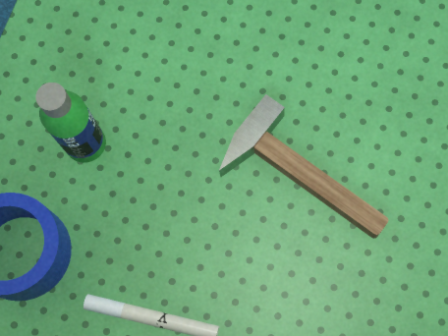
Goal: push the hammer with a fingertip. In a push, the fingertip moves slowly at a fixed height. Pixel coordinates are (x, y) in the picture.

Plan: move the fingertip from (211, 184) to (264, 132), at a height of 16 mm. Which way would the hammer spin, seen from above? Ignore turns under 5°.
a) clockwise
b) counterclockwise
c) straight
c
